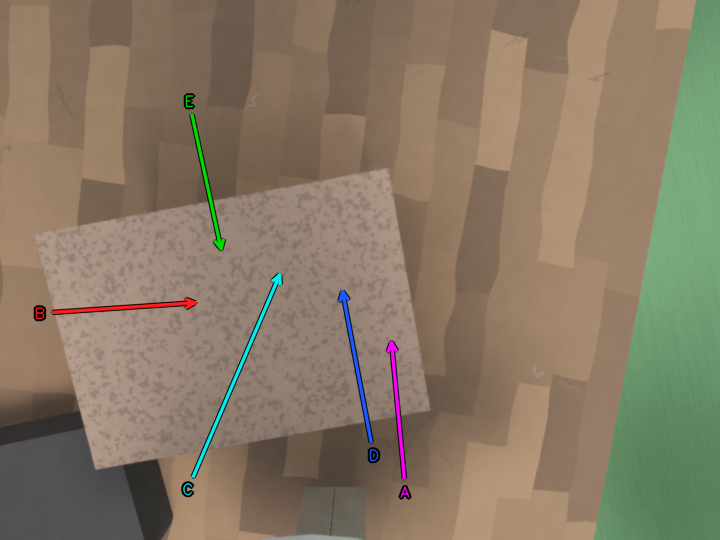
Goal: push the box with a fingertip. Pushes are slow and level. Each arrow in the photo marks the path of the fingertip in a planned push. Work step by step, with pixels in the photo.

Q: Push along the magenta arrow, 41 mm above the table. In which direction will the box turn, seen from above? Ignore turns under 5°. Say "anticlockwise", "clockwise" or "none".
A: Center of mass: (263, 301)
Path: (404, 478) to (391, 342)
Looking along the push, its line passes 29 mm right of the center of mass.
Pushing on the right turns it counterclockwise.
Answer: anticlockwise
